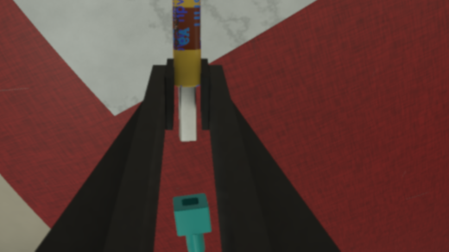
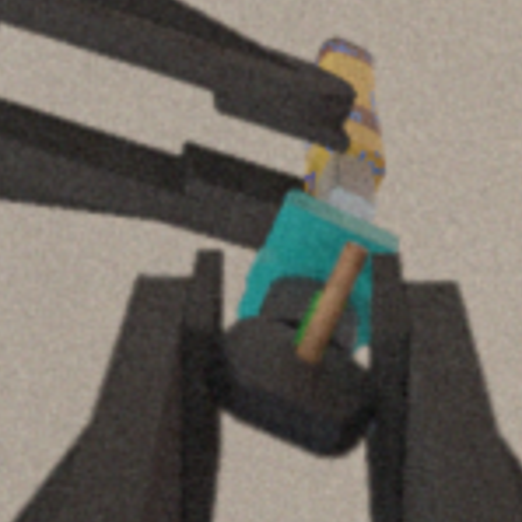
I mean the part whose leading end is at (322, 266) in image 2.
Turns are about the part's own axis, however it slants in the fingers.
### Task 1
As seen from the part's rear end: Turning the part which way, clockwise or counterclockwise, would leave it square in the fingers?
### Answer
counterclockwise

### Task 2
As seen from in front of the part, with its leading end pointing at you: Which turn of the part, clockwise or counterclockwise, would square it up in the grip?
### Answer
clockwise

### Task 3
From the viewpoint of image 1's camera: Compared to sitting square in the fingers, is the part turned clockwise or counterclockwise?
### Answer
counterclockwise

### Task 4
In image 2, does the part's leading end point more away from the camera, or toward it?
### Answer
away

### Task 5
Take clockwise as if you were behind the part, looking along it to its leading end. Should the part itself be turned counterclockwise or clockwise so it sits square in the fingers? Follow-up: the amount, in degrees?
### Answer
counterclockwise, 23°
